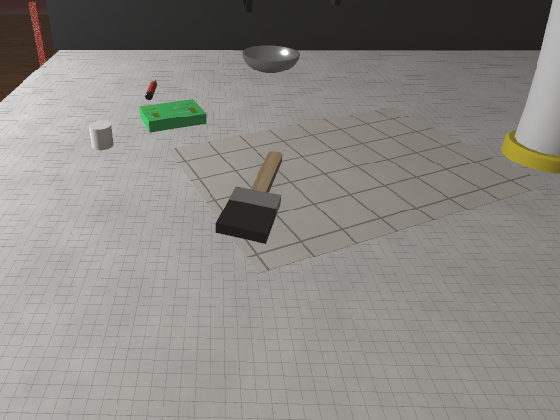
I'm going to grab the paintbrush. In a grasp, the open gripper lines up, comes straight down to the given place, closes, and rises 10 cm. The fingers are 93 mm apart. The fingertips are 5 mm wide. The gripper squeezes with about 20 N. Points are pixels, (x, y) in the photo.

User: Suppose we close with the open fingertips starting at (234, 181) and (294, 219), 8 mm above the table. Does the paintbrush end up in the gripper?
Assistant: Yes
